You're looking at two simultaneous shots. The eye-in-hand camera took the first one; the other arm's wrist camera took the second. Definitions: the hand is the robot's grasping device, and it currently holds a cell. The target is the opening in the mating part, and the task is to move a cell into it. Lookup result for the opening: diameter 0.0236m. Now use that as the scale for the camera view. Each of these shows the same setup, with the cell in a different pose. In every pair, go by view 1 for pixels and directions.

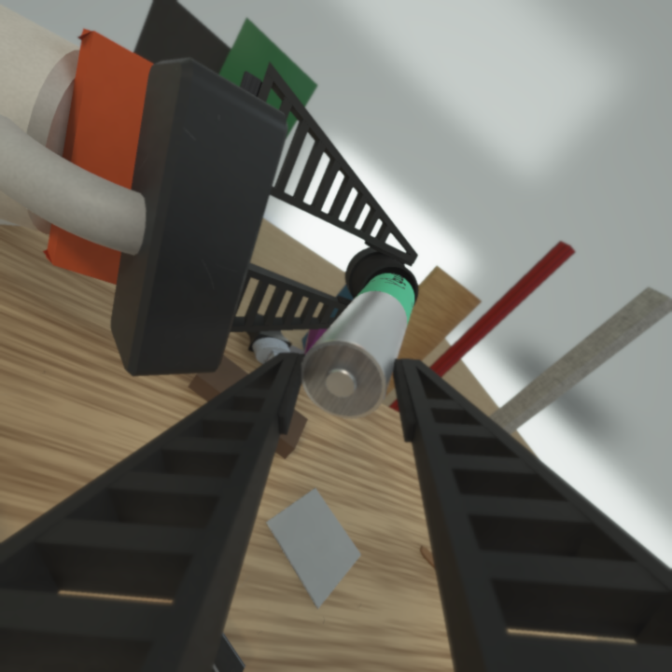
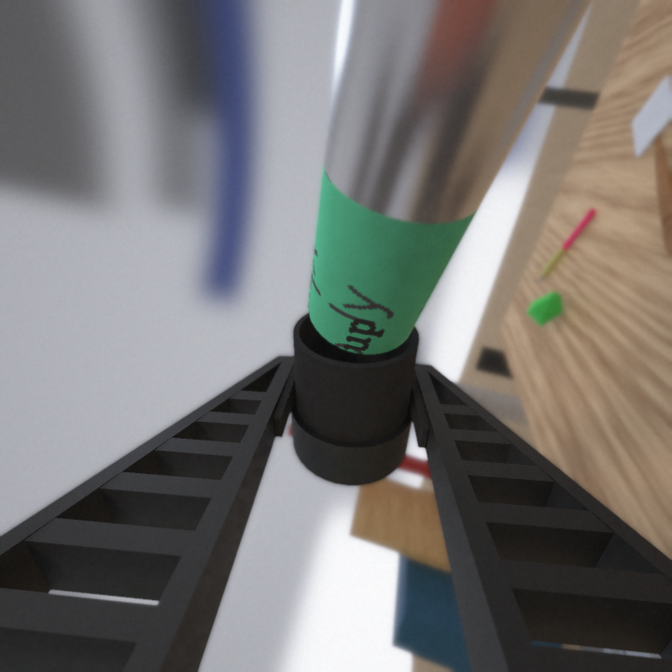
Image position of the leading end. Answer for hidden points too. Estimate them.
(388, 298)
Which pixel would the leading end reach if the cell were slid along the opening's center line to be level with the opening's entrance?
(385, 294)
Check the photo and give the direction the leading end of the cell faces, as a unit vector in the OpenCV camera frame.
[0.29, -0.38, 0.88]

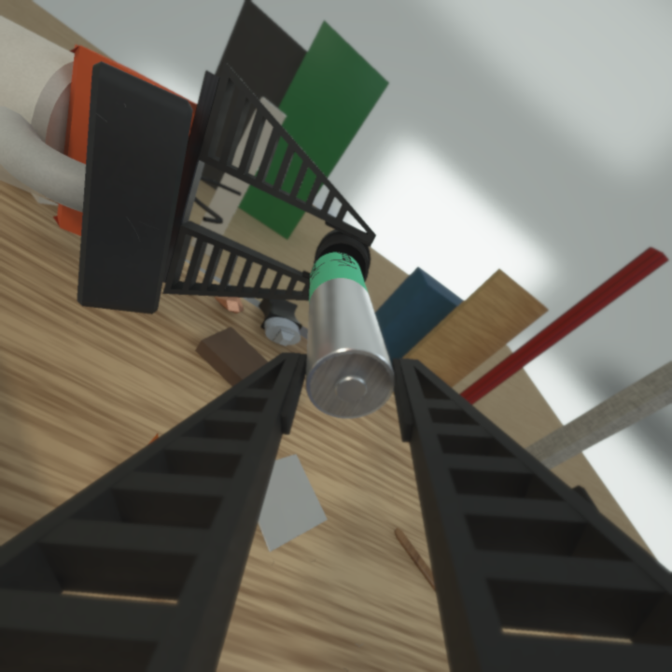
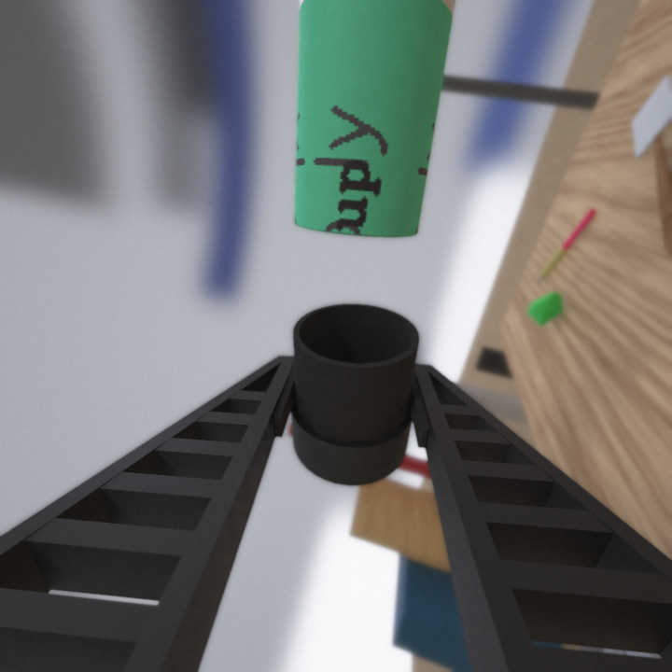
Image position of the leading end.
(335, 277)
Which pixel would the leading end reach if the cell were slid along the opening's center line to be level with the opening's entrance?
(338, 265)
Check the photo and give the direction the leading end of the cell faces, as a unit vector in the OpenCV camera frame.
[-0.05, -0.51, 0.86]

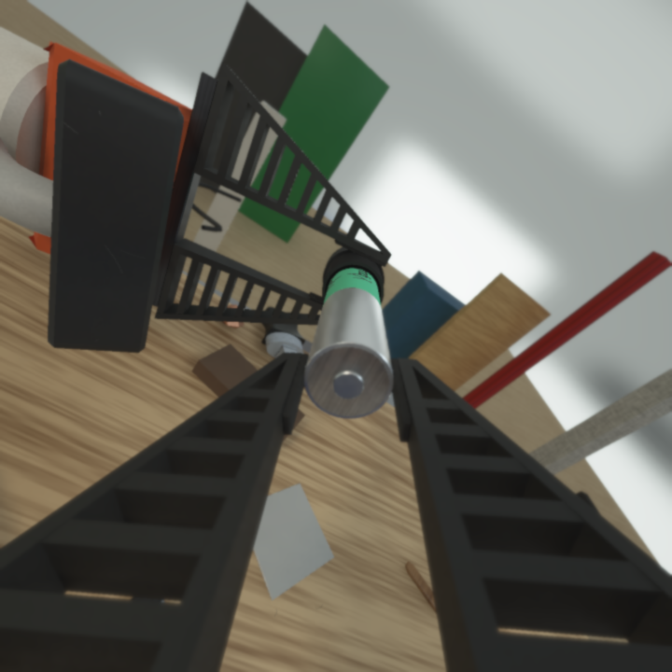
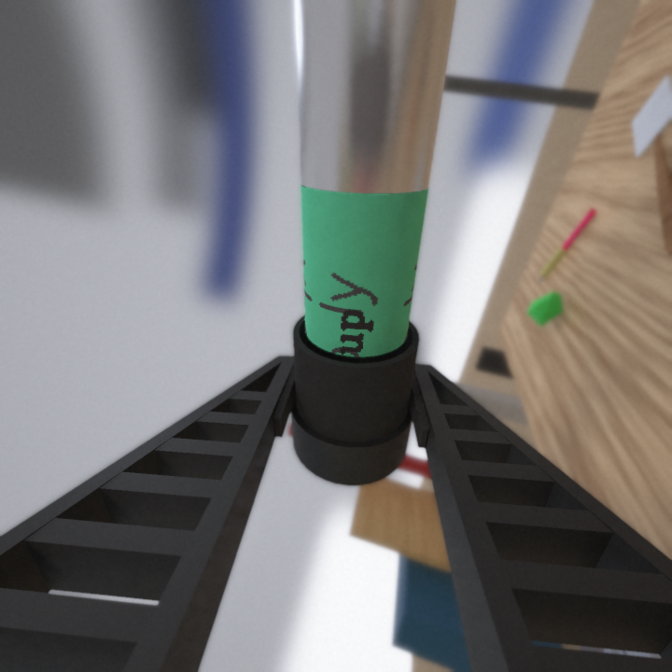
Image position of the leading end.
(352, 292)
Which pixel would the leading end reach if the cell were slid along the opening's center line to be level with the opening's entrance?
(352, 292)
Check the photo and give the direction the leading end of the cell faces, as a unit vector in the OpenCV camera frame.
[0.06, -0.42, 0.91]
